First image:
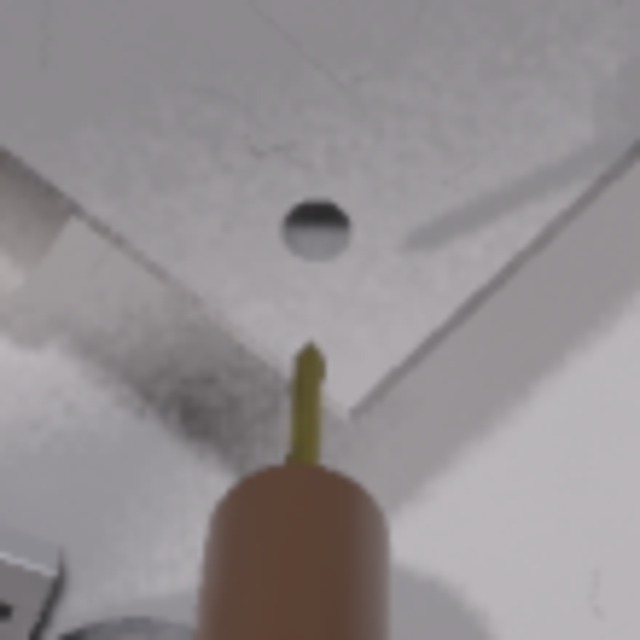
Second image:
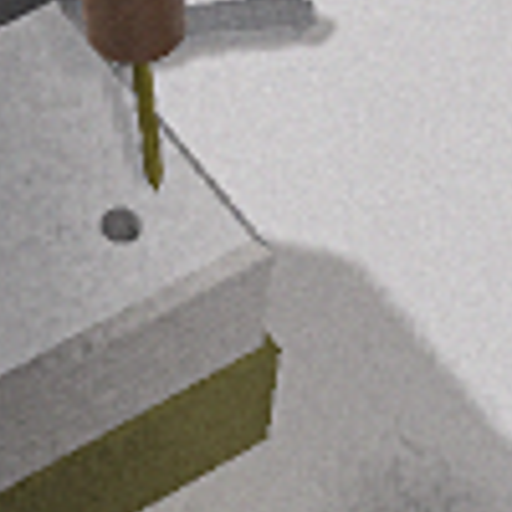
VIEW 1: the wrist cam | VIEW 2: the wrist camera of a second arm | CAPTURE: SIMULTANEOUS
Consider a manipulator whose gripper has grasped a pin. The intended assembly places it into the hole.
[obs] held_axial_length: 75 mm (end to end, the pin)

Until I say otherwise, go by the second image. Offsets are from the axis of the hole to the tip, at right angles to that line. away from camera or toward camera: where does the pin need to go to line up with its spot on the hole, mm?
away from camera, 0.9 mm
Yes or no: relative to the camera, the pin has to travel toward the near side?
No
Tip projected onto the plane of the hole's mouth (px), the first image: (313, 278)
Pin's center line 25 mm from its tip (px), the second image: (138, 39)
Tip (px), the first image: (310, 341)
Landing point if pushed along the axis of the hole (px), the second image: (153, 234)
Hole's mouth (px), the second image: (121, 225)
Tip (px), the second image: (156, 190)
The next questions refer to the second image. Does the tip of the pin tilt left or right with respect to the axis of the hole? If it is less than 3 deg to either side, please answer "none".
Right
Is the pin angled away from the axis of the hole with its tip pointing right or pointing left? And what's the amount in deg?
Right, 7 deg
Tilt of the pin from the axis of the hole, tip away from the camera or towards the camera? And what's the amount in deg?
Towards, 1 deg
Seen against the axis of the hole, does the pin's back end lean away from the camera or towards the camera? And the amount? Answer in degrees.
Away, 1 deg
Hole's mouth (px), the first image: (317, 231)
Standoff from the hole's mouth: 8.2 mm
